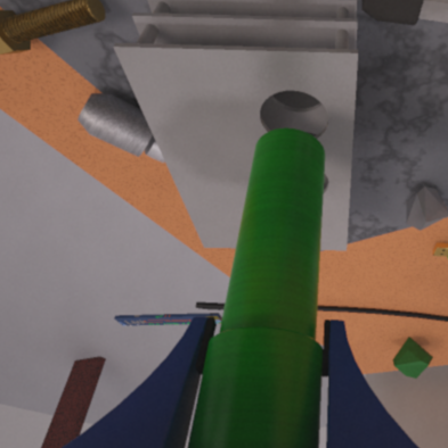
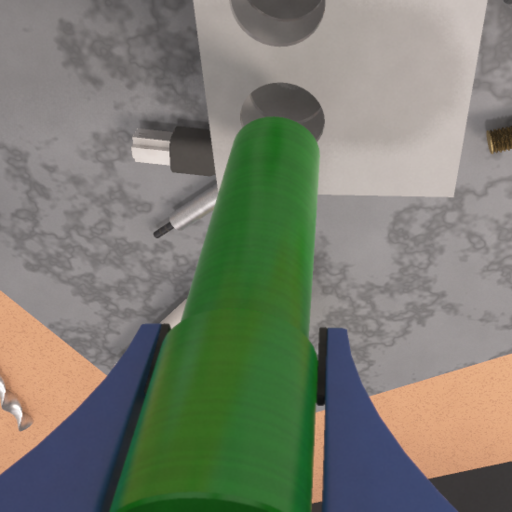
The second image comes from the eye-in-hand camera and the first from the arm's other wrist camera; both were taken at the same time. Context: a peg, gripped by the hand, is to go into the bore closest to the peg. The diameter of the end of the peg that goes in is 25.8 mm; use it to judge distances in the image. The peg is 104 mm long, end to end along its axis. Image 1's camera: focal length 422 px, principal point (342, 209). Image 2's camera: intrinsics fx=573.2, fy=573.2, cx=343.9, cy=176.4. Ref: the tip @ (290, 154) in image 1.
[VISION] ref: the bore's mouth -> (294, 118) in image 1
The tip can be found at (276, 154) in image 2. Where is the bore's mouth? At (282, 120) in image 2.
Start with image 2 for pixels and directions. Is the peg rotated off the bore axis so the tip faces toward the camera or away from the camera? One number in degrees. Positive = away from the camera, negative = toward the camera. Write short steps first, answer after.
Tip at (276, 154)
50 mm back along its center line: (254, 278)
If it were straight, that would be at (254, 278)
The difference has a component of 0.2 px toward the camera
At about 3.15 px/mm, that's 0.2 / 3.15 = 0.1 mm
Its back end leans asin(0.1 / 50) = 0° that way
Final answer: 0
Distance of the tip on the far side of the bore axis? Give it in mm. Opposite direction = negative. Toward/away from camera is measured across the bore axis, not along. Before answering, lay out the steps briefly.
Image 2: tip at (276, 154), bore at (282, 120)
Image 1: tip at (290, 154), bore at (294, 118)
Let g be the gap along the axis, d the offset away from image 2's camera, and s the offset to the right in image 2
s ≈ -0.1 mm
In image 2 it looks 10.2 mm out along the axis: 0.51 g + 0.86 d = 10.2
In image 1 it looks 13.0 mm out along the axis: 0.66 g - 0.75 d - 0.02 s = 13.0
Solving: g = 19.8 mm, d = 0.1 mm
Final answer: 0.1
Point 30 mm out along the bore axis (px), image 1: (287, 175)
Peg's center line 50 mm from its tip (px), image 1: (275, 275)
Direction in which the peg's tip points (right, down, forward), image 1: [0.01, -0.80, 0.60]
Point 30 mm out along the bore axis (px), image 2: (273, 174)
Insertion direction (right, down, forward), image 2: [0.00, -0.58, 0.81]
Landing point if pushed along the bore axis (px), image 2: (282, 120)
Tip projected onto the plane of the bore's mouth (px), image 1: (294, 118)
